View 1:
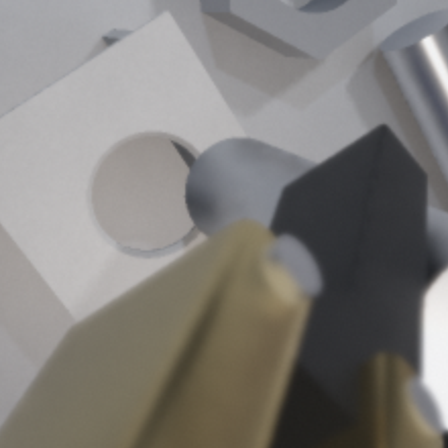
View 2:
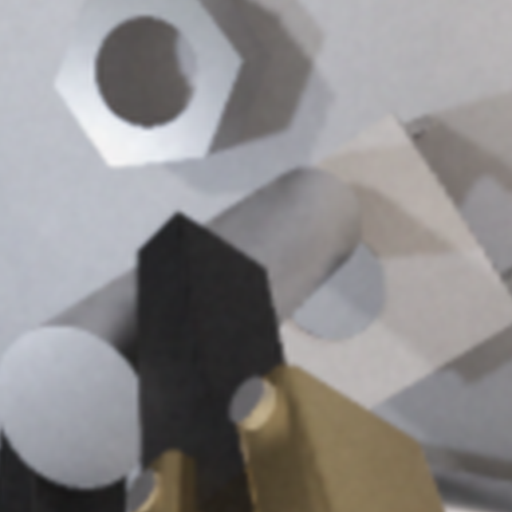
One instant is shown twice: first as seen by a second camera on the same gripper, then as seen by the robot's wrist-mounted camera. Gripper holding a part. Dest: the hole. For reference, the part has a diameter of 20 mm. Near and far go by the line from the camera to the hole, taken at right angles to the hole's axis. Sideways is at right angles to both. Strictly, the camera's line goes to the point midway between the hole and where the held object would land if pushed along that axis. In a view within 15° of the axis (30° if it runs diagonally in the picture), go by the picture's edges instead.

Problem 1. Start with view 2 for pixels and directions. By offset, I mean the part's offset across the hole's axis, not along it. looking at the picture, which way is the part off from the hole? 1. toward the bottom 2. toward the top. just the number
2
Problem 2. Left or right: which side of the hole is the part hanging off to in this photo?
left
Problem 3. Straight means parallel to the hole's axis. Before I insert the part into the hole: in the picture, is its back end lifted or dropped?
Dropped
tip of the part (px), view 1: [239, 191]
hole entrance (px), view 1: [152, 195]
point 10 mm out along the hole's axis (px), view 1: [167, 204]
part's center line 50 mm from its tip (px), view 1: [336, 247]
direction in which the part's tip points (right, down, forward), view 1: [-0.41, -0.18, 0.89]
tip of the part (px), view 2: [310, 220]
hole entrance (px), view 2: [329, 287]
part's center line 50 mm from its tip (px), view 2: [213, 296]
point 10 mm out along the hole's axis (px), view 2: [314, 299]
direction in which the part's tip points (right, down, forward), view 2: [0.41, -0.27, 0.87]
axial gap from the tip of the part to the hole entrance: 7 mm
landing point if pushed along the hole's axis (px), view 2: [321, 214]
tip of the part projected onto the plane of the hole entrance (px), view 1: [226, 185]
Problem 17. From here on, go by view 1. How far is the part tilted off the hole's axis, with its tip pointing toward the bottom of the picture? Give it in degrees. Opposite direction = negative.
-2
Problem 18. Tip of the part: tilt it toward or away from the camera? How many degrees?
Toward, 3°
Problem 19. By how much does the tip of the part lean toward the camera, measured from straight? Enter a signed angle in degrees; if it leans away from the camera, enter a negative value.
-3°
